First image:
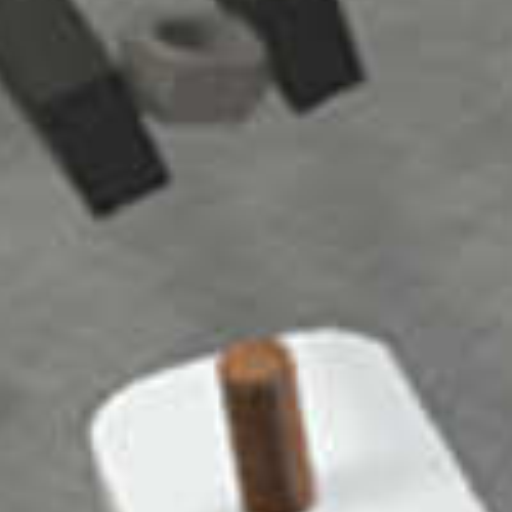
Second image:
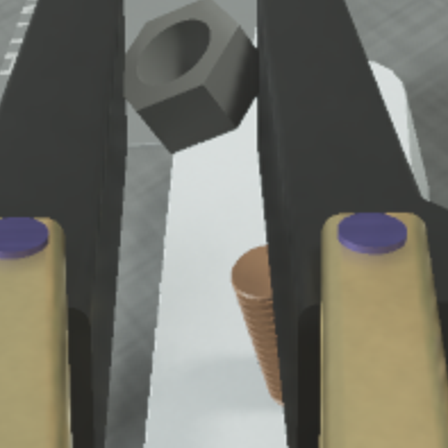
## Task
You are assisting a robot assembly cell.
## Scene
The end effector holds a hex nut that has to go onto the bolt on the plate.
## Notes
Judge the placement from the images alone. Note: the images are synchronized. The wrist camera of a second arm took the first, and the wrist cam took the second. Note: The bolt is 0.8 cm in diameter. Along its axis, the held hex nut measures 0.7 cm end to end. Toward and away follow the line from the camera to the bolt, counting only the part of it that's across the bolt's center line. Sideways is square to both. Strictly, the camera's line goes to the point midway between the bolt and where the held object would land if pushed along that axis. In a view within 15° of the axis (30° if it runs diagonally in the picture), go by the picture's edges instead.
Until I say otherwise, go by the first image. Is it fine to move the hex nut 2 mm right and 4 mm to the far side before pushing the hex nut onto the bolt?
No. That move goes the wrong way. Swing the hex nut's back end 16° left and 4° to the near side, pivoting on its bottom. Move the hex nut 2 mm right and 4 mm to the near side. Then push it straight on.
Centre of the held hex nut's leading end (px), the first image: [190, 99]
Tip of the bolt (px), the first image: [254, 358]
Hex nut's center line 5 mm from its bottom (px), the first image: [197, 53]
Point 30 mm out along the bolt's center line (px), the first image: [210, 108]
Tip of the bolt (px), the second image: [263, 270]
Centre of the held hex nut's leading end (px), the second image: [208, 97]
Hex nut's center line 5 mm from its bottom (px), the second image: [182, 64]
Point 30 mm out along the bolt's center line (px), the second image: [198, 68]
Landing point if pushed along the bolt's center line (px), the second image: [273, 296]
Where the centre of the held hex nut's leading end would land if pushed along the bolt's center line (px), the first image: [233, 343]
